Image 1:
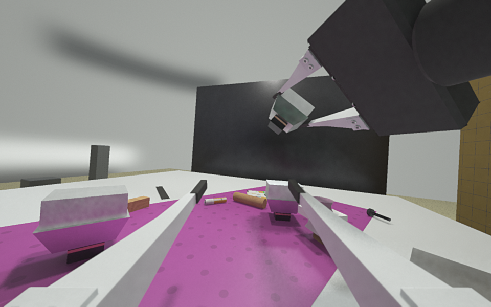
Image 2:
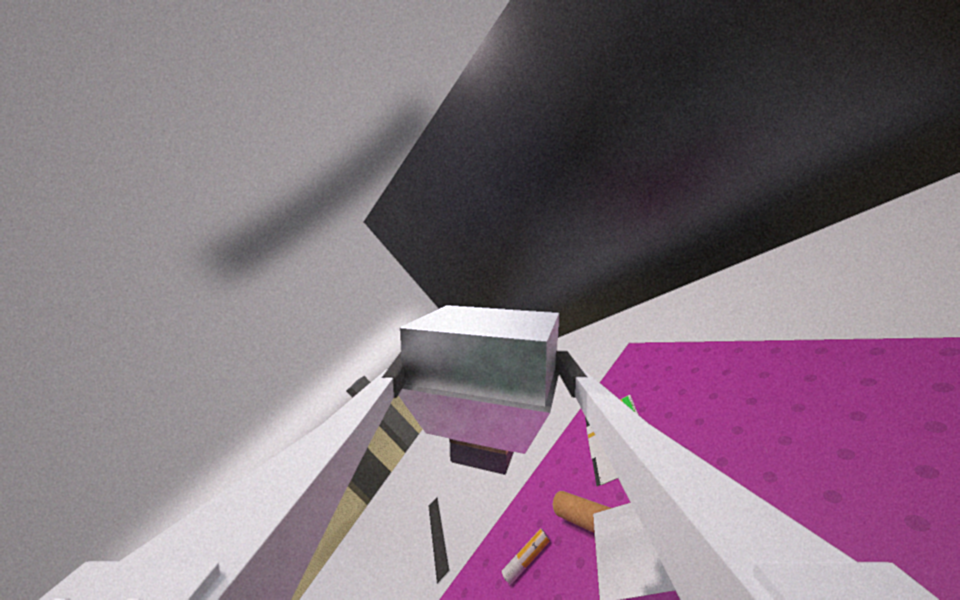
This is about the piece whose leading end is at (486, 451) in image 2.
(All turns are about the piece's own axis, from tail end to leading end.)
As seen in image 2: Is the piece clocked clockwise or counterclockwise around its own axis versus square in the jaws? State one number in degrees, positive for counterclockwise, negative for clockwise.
-18.3

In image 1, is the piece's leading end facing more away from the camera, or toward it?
Toward

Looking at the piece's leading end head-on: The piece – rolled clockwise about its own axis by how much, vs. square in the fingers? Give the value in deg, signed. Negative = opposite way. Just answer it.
-18.3

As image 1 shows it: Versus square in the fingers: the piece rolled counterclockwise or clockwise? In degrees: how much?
Counterclockwise, 18.3°

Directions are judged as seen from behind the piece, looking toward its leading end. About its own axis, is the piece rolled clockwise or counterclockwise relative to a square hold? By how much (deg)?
Clockwise, 18.3°
